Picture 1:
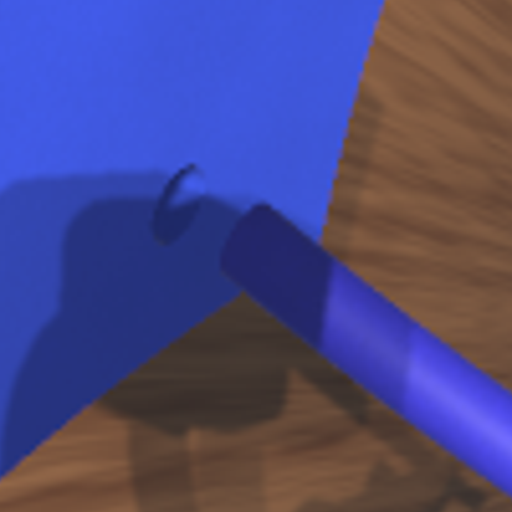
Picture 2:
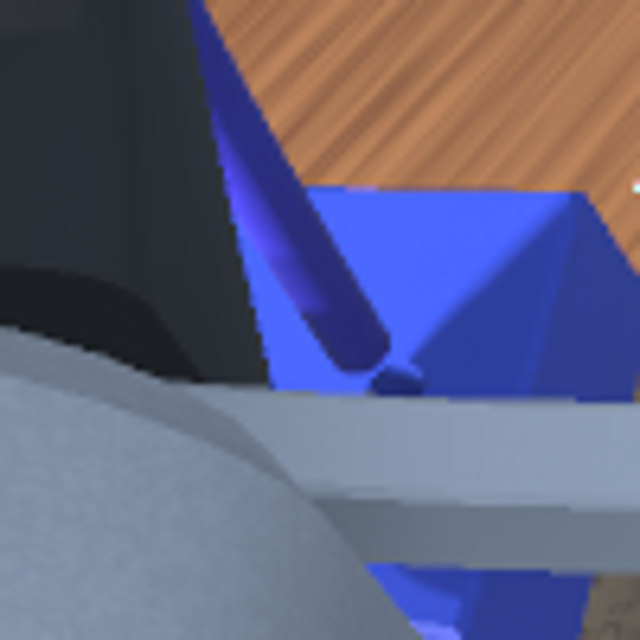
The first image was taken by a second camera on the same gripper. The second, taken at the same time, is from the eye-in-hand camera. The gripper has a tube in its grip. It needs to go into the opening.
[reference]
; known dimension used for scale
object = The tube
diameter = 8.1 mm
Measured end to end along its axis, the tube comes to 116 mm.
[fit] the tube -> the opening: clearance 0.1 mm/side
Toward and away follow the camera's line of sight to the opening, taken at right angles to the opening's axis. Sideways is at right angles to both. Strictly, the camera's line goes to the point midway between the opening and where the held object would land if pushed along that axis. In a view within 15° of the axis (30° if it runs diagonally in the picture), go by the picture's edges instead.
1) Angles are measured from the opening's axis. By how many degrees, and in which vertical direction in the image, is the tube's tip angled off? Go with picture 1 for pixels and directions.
6.3° up
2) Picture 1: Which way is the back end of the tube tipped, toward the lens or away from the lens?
Away from the lens
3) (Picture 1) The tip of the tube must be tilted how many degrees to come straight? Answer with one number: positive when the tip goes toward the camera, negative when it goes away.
-6.3°
